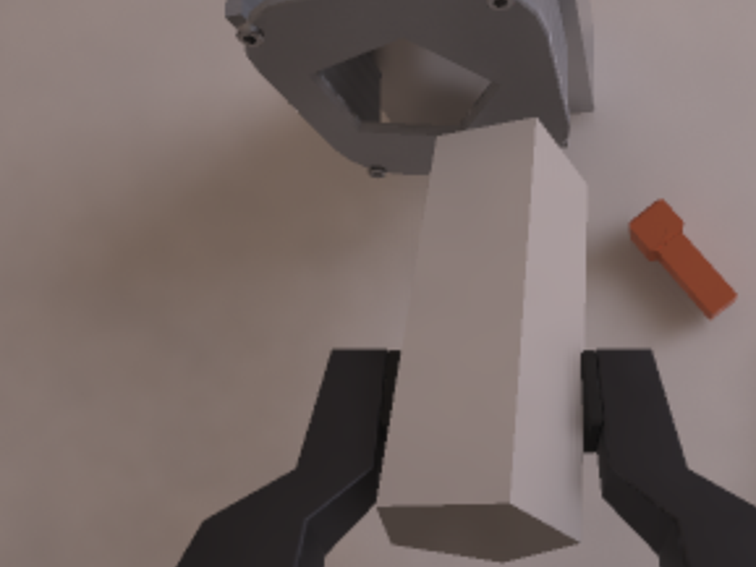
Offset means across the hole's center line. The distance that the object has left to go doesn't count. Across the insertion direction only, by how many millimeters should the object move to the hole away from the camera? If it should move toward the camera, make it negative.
-3.8 mm
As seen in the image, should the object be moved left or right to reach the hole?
Left
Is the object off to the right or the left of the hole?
It's off to the right.
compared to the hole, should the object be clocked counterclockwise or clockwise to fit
counterclockwise
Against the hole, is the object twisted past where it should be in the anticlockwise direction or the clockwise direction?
clockwise
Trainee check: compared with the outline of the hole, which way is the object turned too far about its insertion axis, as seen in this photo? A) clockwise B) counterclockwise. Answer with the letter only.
A
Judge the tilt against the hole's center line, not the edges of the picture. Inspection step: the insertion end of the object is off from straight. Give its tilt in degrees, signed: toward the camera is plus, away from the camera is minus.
-21°
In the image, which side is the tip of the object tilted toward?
Right
